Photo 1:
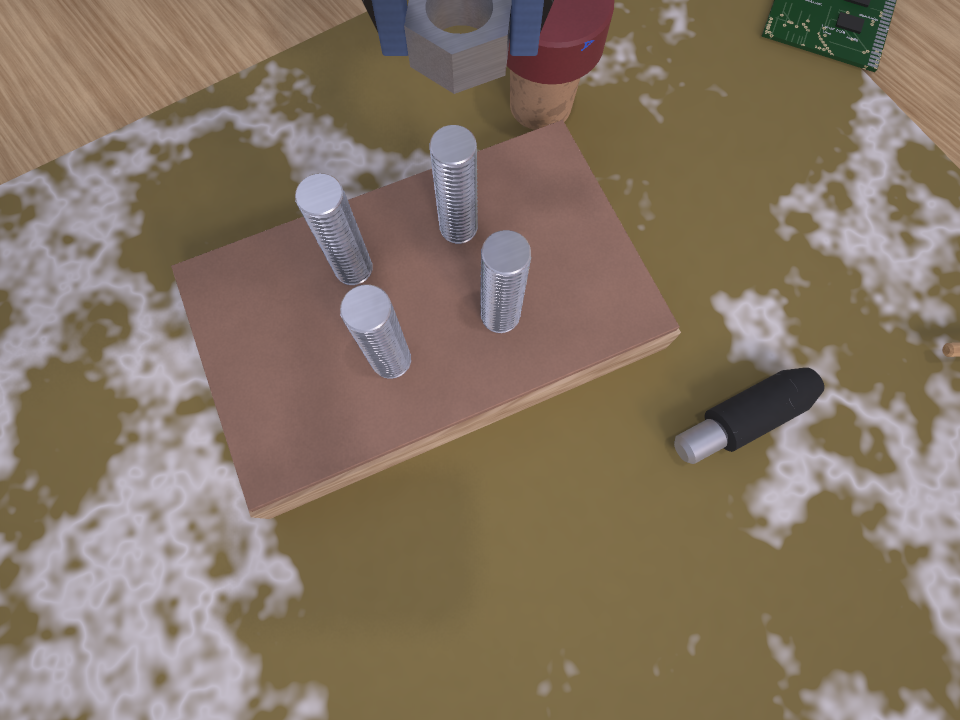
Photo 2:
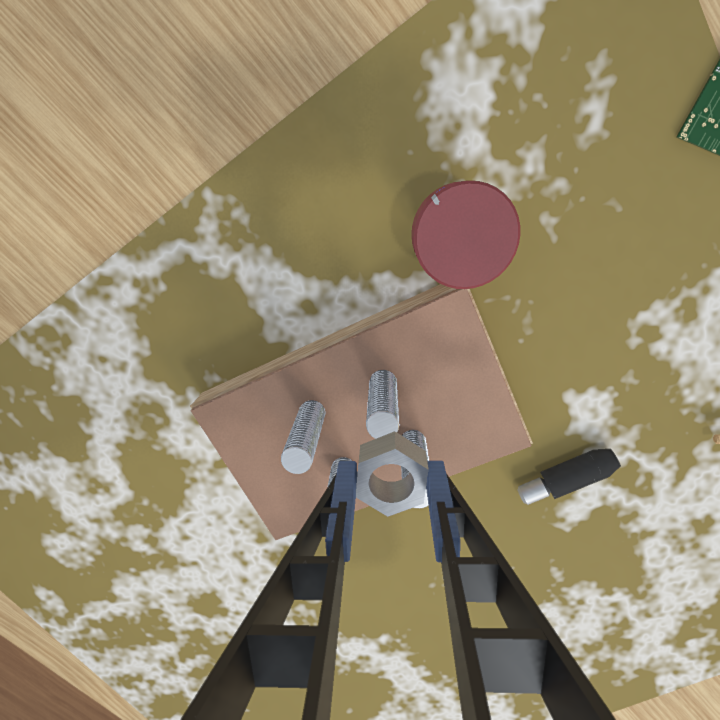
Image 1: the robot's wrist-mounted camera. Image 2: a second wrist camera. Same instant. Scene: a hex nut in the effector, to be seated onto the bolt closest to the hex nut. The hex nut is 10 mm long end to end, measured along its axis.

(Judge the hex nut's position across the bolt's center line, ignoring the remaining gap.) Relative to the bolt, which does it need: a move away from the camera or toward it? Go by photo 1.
toward
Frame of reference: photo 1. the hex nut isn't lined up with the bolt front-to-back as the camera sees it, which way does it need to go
forward, toward the camera
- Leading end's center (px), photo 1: (460, 50)
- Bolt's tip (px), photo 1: (453, 143)
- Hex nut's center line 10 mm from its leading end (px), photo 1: (459, 7)
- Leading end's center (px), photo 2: (391, 463)
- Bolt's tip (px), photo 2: (382, 426)
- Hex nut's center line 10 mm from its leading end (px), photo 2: (391, 483)
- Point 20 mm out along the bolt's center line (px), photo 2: (382, 456)
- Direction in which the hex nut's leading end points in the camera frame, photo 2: [0.05, -0.34, 0.94]
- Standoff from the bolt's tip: 27 mm
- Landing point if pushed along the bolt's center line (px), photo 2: (390, 421)
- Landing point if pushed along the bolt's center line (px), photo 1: (464, 137)
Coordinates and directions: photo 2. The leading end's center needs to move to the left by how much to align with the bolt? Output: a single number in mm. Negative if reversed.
3
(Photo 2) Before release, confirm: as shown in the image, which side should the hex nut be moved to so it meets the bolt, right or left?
Left
